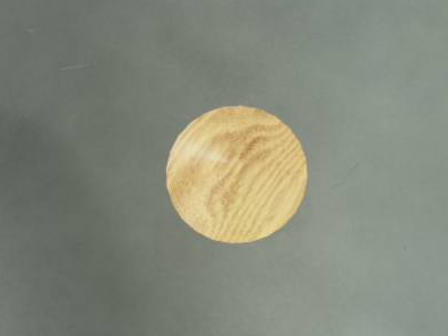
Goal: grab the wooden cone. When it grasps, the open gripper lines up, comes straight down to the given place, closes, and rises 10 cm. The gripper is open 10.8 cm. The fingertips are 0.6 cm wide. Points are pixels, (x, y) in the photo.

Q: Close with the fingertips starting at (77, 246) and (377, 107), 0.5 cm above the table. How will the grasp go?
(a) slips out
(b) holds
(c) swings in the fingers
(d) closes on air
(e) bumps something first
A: a
